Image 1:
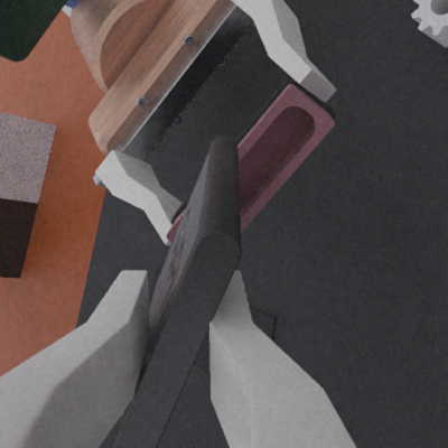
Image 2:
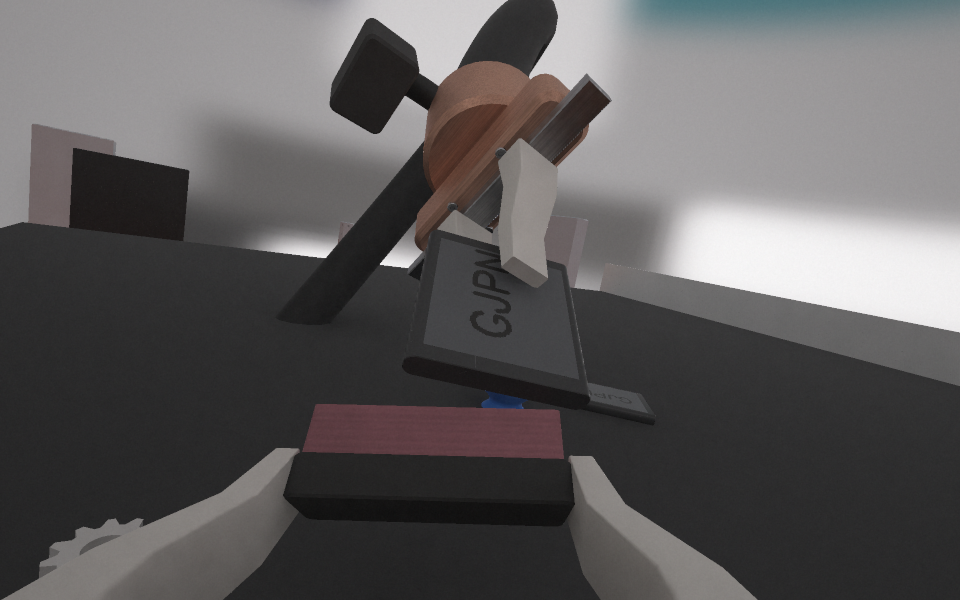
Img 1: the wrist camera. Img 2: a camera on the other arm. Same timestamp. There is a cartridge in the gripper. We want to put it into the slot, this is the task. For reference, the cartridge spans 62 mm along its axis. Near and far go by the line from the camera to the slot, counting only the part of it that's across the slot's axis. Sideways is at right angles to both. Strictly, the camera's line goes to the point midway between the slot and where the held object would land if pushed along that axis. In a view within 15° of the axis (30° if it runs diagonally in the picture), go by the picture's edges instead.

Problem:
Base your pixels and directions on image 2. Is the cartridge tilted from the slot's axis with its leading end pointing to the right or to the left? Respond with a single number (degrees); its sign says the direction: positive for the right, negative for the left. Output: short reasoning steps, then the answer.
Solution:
Leading end at [499, 384]
50 mm back along its center line: [499, 274]
If it were straight, that would be at [498, 259]
The difference has a component of 1.7 px to the right
At about 2.77 px/mm, that's 1.7 / 2.77 = 0.6 mm
Its rear end leans asin(0.6 / 50) = 1° that way, so its leading end points to the left
=> -1
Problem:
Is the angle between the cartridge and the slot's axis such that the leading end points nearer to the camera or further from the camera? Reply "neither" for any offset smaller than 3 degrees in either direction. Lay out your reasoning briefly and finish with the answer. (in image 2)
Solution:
Leading end at [499, 384]
50 mm back along its center line: [499, 274]
If it were straight, that would be at [498, 259]
The difference has a component of 14.0 px further from the camera
At about 1.93 px/mm, that's 14.0 / 1.93 = 7.3 mm
Its rear end leans asin(7.3 / 50) = 8° that way, so its leading end points nearer to the camera
=> Nearer
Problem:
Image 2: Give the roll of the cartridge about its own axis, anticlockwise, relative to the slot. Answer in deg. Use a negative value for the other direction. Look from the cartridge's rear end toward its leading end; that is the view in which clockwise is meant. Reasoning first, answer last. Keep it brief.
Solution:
Across its leading end, its midline runs from [403, 363] to [587, 404]
Matched to the slot, that would run from [402, 381] to [596, 387]
So it's rolled about 17° anticlockwise
=> 17
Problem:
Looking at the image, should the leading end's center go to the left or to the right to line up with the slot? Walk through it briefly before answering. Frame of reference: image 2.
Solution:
Leading end at [499, 384], slot at [439, 421]
Gap along the axis ≈ 8.8 mm
Pushed straight in, it lands at [499, 413]
Its miss has a component of 59.6 px to the right
Scale that way ≈ 3.61 px/mm
Offset = 59.6 / 3.61 = 16.5 mm
=> Left
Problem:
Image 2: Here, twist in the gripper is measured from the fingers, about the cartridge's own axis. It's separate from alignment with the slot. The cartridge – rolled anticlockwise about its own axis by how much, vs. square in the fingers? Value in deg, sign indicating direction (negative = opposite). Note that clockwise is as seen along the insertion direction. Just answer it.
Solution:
-22
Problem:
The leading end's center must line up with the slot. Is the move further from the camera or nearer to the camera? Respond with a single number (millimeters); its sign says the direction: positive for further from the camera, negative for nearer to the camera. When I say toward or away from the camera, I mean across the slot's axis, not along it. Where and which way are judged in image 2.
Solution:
6.7
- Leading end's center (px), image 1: [196, 217]
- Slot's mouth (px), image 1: [247, 182]
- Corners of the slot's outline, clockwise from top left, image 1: [291, 99], [322, 124], [205, 259], [177, 235]
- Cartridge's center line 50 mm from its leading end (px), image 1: [179, 318]
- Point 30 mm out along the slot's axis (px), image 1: [238, 213]
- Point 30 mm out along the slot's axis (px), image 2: [446, 334]
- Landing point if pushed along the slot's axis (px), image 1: [201, 207]
